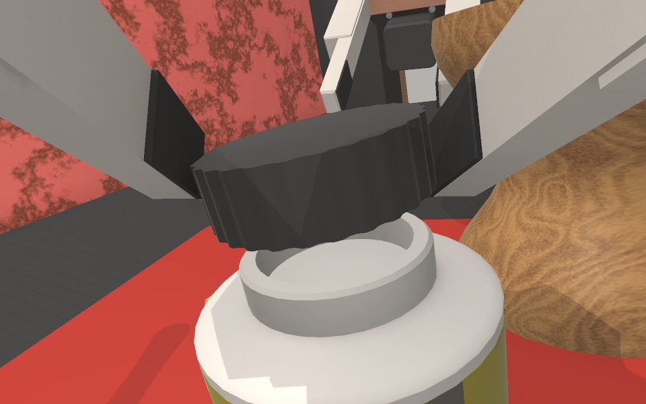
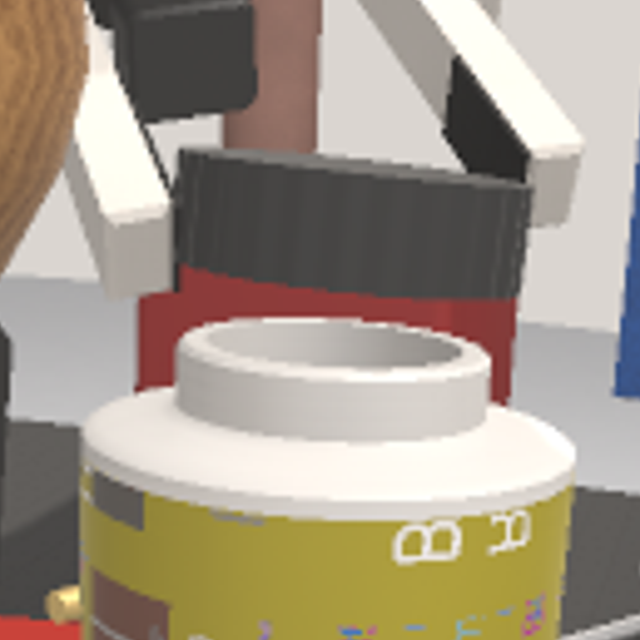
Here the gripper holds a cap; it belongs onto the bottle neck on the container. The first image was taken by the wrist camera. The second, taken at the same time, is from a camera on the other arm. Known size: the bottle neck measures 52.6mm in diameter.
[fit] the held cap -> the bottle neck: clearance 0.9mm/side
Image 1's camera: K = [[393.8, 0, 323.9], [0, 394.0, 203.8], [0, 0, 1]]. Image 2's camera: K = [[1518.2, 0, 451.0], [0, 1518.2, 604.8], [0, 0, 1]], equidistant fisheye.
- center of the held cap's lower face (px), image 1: (323, 197)
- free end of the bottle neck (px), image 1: (333, 240)
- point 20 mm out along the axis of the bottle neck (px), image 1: (319, 170)
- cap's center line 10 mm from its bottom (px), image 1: (314, 161)
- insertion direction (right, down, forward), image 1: [0.18, 0.93, 0.33]
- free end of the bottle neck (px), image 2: (334, 343)
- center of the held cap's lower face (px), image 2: (344, 271)
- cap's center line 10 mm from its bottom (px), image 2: (351, 211)
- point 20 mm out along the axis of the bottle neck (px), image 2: (342, 224)
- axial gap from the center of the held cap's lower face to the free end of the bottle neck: 12 mm
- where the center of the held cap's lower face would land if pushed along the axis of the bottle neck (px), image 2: (339, 344)
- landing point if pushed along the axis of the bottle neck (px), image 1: (331, 239)
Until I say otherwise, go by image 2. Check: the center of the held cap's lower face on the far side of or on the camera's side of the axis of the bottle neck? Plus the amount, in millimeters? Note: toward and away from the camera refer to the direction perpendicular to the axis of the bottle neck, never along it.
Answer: 1 mm to the camera's side
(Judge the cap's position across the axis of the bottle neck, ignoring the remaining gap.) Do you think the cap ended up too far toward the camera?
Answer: Yes
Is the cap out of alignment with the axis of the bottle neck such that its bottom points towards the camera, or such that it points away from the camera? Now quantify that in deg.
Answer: 1 degree towards
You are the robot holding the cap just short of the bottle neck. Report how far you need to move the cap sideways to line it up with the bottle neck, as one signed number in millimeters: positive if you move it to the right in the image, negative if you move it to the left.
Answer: -1 mm
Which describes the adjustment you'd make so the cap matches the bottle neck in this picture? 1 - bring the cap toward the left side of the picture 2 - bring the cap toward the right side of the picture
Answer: 1
